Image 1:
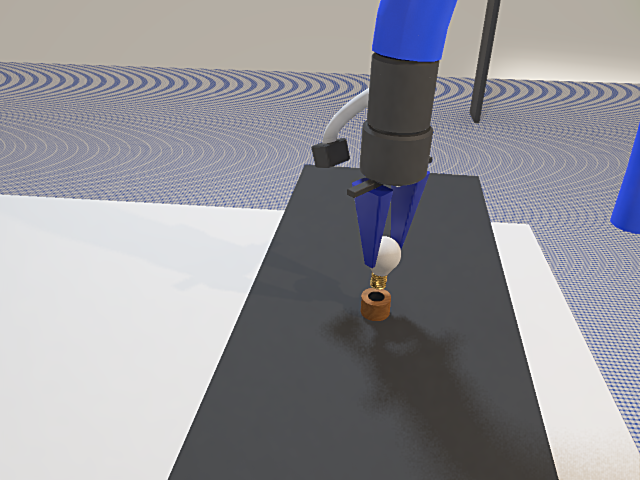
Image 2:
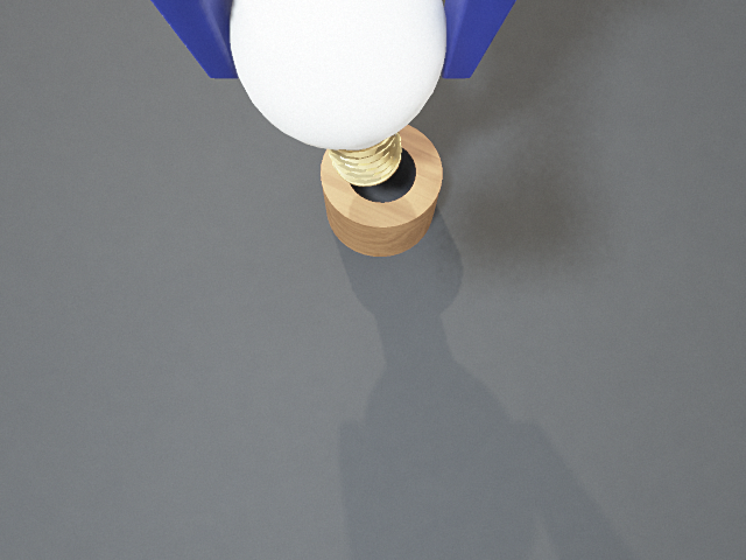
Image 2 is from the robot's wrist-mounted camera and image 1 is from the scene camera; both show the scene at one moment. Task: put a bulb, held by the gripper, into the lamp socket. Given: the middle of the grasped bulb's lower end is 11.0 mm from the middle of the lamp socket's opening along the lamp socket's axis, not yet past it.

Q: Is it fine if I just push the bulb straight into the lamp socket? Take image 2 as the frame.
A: No. Tilt the bulb's rear end 7 degrees to the right, pivoting on its lower end. Move the bulb 3.6 mm to the right and 2.3 mm away from the viewer. Then guide it straight in.
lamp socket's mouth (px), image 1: (376,296)
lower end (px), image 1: (377,285)
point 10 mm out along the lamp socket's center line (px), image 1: (376,288)
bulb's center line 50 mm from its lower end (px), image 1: (384,244)
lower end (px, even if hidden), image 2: (367,156)
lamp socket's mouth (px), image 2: (381,171)
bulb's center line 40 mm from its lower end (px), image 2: (337,34)
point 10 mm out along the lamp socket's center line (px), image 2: (382,150)
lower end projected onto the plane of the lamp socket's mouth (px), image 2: (367,179)
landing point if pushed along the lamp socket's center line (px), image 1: (376,294)

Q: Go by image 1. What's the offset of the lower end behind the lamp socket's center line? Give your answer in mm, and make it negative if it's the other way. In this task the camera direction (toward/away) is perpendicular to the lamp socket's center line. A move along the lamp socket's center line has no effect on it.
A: +4.3

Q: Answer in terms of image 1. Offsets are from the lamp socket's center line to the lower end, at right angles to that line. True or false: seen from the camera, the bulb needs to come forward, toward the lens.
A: True

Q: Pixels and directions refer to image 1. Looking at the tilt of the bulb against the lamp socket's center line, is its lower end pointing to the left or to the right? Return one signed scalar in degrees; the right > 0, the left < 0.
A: -4

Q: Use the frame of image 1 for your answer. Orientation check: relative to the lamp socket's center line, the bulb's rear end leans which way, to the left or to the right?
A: right
